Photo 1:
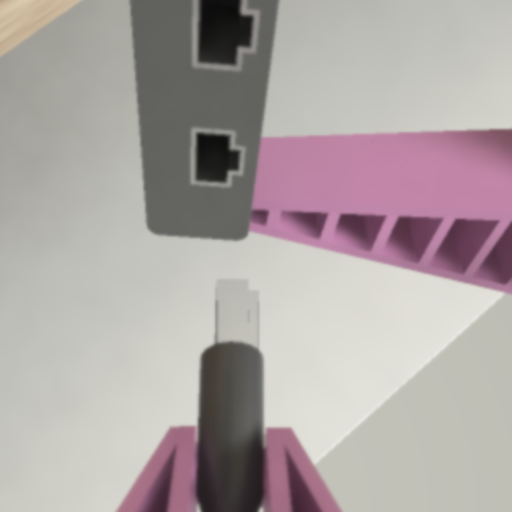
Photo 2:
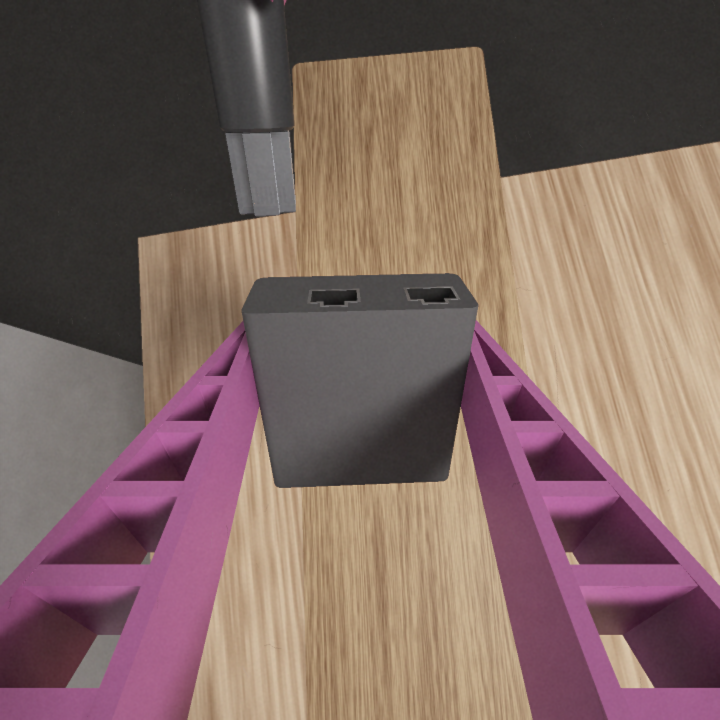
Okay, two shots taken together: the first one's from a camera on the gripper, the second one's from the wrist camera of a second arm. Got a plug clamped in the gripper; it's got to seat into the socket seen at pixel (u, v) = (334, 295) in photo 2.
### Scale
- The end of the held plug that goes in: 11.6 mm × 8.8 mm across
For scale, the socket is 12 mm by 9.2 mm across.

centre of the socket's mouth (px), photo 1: (212, 158)
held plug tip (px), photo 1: (232, 297)
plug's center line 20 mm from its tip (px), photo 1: (231, 381)
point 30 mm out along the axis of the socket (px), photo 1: (204, 281)
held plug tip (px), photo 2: (269, 209)
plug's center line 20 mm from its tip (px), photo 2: (254, 98)
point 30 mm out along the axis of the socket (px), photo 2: (328, 169)
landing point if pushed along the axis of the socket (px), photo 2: (281, 307)
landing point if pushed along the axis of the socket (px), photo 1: (236, 209)
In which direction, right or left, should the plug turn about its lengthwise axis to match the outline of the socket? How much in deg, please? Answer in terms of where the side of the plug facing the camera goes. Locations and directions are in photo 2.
left, 5 degrees
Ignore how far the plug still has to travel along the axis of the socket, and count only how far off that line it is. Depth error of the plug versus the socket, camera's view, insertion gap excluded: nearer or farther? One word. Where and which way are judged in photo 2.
nearer
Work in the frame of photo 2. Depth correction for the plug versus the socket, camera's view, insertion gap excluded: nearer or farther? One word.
farther
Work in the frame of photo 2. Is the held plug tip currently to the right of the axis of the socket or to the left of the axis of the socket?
left
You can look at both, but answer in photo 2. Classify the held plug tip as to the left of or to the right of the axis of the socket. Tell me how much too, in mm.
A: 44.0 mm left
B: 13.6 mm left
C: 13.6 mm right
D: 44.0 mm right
B
